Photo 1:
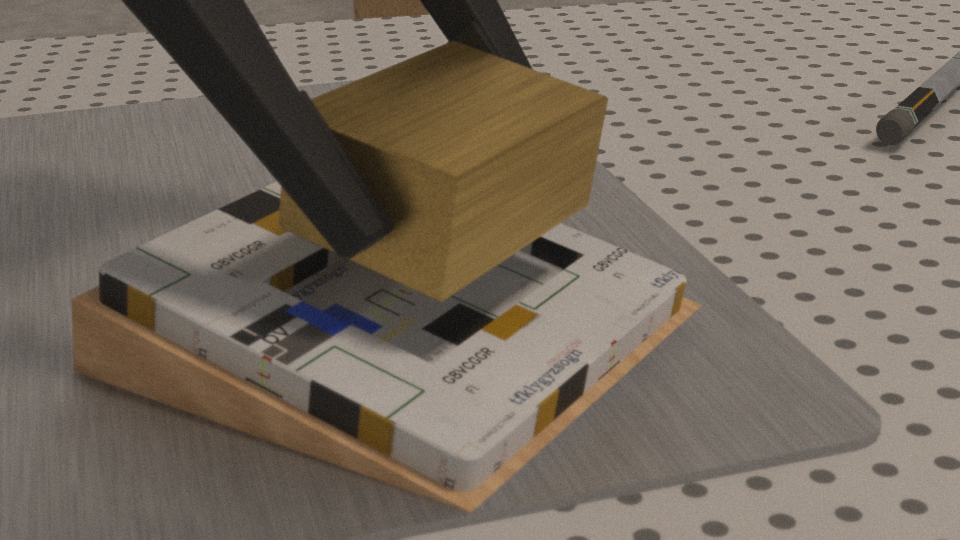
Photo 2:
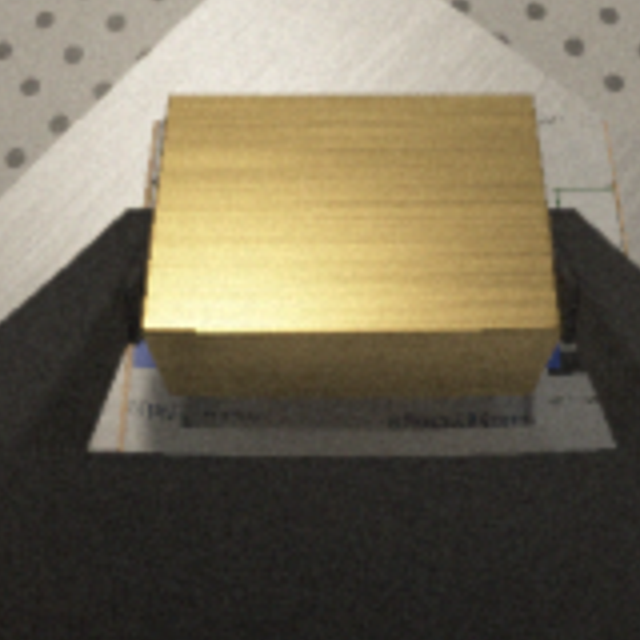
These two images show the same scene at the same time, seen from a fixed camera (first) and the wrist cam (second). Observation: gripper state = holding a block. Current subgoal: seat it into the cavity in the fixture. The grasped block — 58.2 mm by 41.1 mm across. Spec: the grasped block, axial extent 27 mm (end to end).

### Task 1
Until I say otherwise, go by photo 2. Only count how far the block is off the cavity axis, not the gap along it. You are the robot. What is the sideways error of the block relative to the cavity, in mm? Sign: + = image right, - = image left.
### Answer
-1.2 mm

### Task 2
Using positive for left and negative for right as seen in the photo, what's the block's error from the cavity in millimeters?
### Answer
+1.2 mm

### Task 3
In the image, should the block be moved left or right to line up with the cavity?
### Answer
Right
